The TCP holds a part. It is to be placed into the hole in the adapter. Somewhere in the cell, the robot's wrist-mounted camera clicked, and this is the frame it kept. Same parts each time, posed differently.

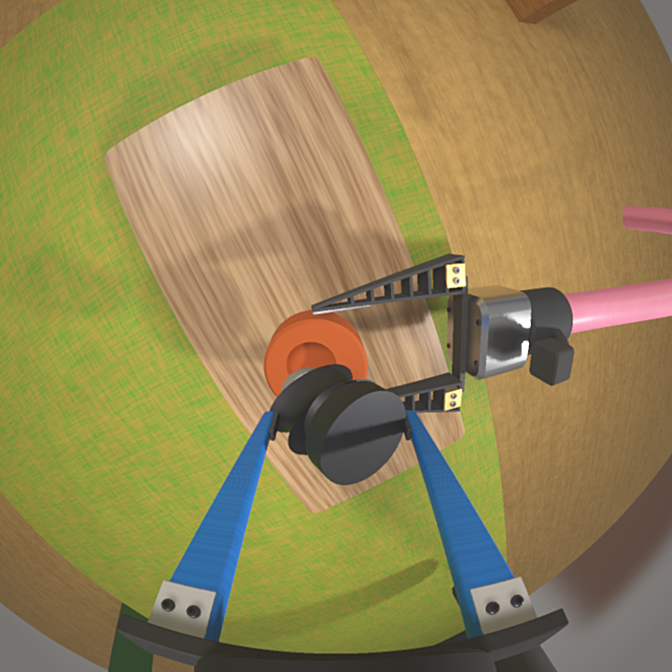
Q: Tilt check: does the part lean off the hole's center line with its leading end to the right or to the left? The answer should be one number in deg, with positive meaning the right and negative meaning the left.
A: -31
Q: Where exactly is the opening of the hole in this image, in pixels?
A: [311, 365]
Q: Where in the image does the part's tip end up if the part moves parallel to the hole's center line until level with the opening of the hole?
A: [305, 367]

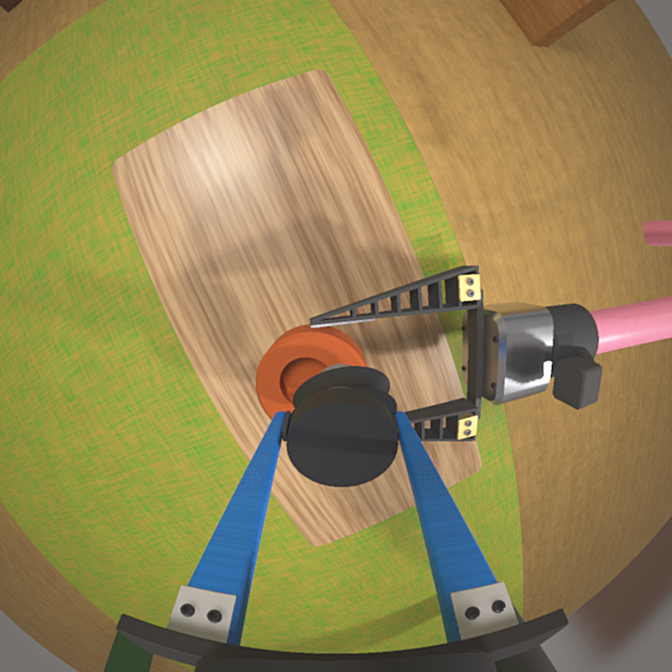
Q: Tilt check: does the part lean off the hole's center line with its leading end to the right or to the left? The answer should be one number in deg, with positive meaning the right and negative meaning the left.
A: -2
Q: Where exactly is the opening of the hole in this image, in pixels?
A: [306, 383]
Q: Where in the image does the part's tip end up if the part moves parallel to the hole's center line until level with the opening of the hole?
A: [340, 383]

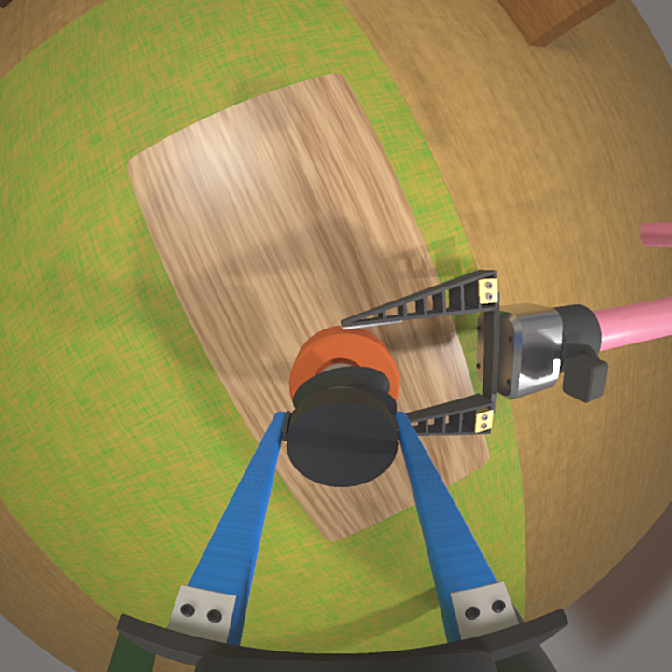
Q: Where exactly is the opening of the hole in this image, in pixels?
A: [340, 383]
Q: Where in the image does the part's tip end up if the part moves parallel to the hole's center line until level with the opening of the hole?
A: [340, 377]

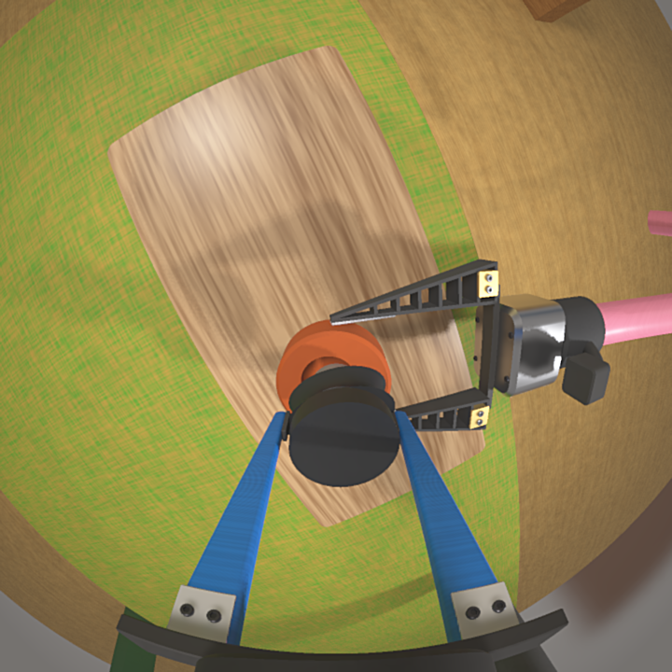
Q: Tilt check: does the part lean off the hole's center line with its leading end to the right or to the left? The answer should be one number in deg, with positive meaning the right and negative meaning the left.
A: -4
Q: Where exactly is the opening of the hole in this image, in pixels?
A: [328, 381]
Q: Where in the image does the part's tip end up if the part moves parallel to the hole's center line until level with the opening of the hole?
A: [335, 382]

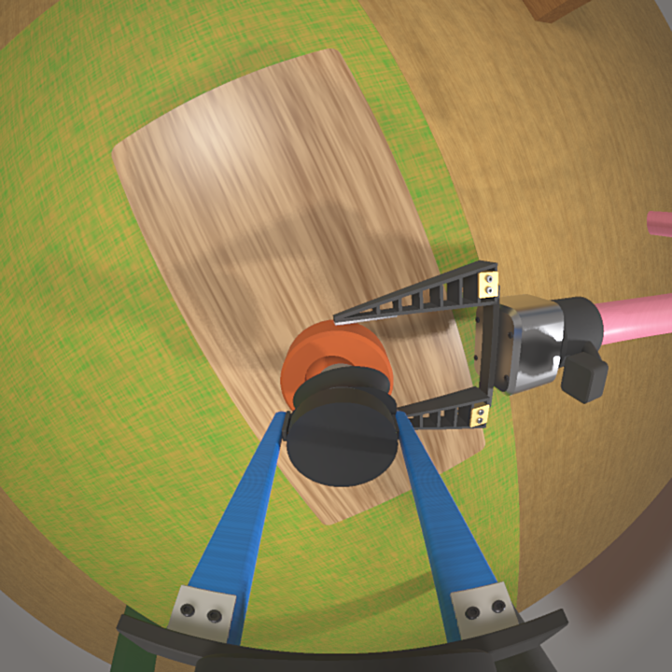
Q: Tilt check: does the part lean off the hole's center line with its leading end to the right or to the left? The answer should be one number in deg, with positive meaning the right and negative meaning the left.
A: 0
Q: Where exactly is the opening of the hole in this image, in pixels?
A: [332, 380]
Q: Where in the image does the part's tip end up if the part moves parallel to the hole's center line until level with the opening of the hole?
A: [340, 379]

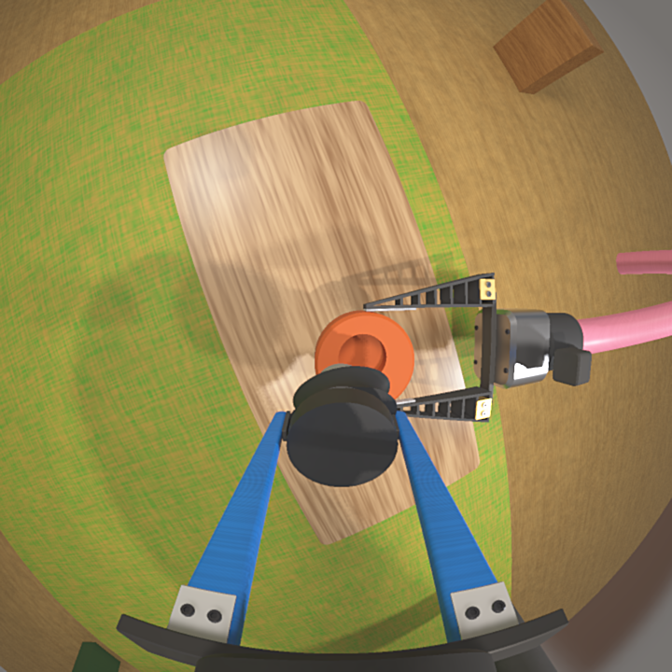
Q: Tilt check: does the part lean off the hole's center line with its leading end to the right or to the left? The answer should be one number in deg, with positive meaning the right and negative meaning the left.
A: 4
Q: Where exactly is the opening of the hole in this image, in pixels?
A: [362, 358]
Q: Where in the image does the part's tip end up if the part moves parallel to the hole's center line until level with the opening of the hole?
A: [336, 371]

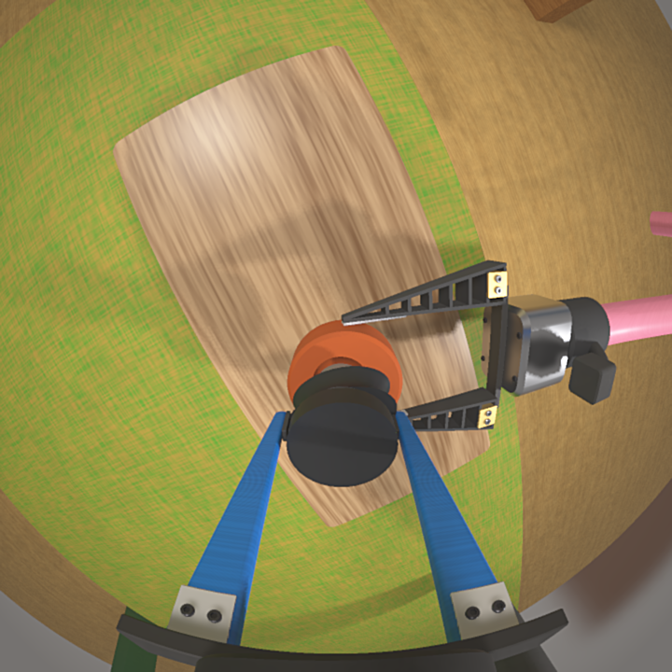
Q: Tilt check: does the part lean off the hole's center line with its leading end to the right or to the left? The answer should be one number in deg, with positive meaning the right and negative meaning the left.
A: 0
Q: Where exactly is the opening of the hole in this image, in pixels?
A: [340, 382]
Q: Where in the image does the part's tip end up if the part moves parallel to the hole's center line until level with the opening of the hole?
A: [340, 382]
